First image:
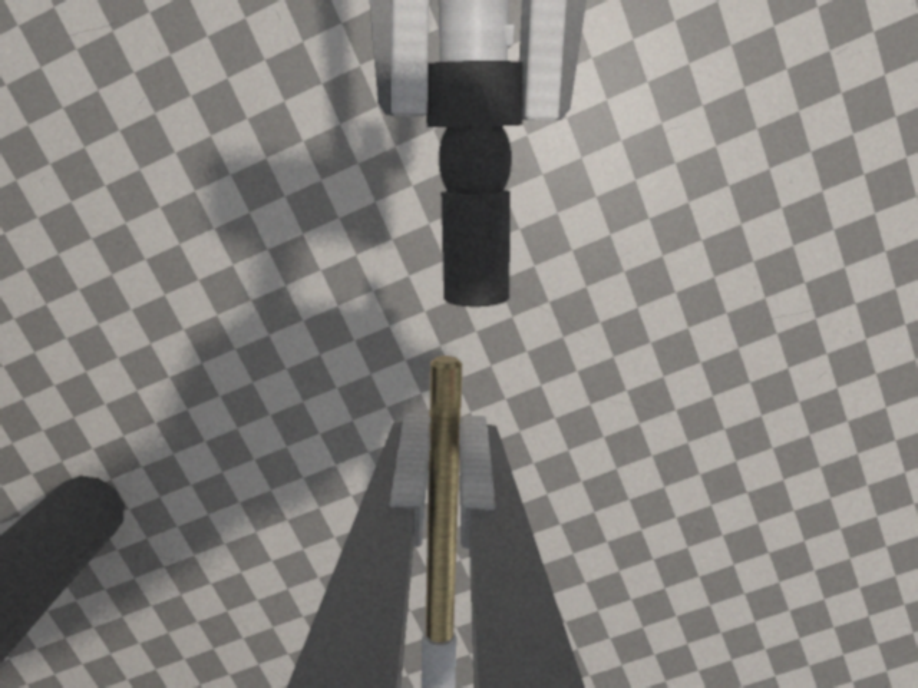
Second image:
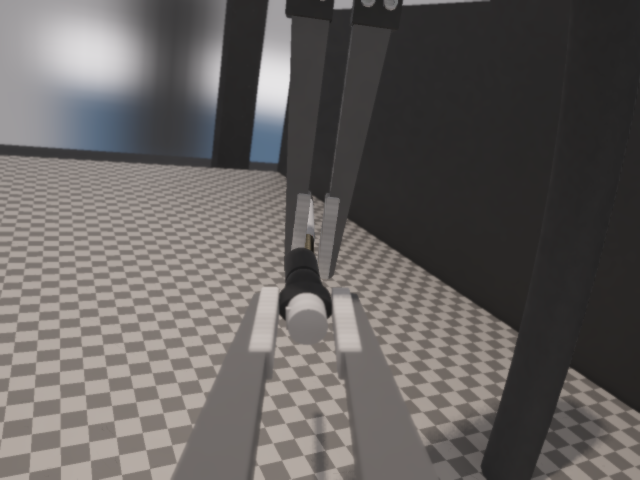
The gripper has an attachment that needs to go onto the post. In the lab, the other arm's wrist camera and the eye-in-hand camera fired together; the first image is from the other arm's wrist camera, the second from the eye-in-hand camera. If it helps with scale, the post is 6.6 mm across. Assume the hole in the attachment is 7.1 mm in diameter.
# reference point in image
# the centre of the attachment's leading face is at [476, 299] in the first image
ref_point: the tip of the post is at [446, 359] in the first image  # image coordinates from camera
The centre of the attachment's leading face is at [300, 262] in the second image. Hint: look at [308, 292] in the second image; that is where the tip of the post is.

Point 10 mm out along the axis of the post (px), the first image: [447, 311]
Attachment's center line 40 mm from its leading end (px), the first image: [473, 46]
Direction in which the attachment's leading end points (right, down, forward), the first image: [0.02, 0.96, 0.29]
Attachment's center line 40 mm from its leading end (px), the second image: [306, 314]
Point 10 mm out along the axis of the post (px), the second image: [308, 303]
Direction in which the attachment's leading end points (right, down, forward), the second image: [-0.07, -0.31, 0.95]
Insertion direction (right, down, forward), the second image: [-0.02, -0.31, 0.95]
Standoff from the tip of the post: 17 mm
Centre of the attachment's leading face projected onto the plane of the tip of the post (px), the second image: [301, 246]
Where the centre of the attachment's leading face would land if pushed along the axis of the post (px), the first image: [473, 393]
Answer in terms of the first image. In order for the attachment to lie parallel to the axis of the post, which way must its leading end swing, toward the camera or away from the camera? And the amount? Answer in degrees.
0°
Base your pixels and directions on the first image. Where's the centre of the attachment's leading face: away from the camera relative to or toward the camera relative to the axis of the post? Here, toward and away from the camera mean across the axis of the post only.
Toward
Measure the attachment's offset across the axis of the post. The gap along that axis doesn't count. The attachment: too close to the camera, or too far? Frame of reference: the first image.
Too close
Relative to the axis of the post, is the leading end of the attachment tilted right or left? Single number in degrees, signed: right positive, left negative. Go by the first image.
3
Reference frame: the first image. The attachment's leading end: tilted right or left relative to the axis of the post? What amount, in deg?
Right, 3°
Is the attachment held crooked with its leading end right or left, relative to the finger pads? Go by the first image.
Right
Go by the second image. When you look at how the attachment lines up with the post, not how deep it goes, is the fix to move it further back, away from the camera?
Yes
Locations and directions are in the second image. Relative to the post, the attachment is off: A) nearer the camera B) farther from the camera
A
